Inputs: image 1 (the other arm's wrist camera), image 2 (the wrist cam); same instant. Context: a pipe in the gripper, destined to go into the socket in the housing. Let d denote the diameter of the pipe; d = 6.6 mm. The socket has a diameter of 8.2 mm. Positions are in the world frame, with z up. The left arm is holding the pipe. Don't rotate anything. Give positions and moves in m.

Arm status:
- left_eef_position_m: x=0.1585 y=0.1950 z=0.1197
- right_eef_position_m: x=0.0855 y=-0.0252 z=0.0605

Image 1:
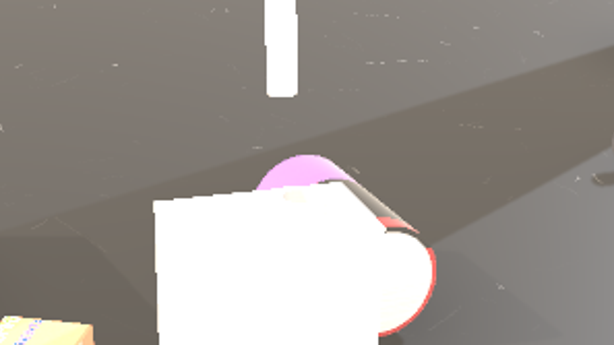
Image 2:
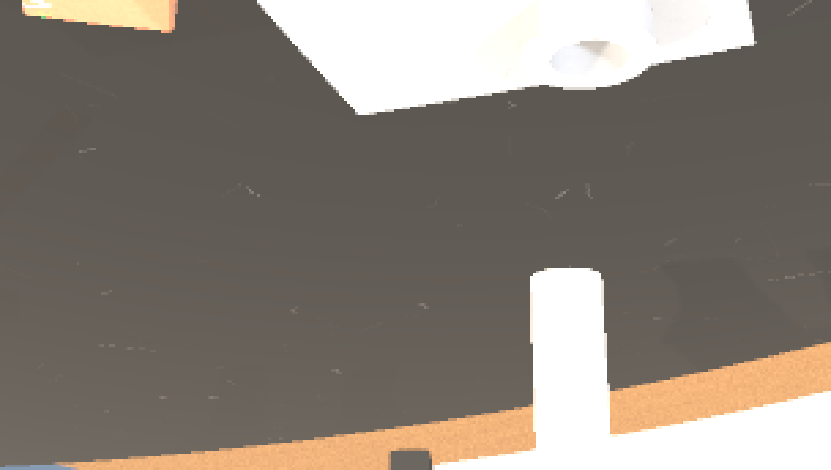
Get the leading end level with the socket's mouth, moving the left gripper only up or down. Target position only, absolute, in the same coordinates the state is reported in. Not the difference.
x=0.1585 y=0.1950 z=0.0962

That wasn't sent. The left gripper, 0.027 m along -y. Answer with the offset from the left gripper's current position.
x=0.0000 y=-0.0270 z=0.0000
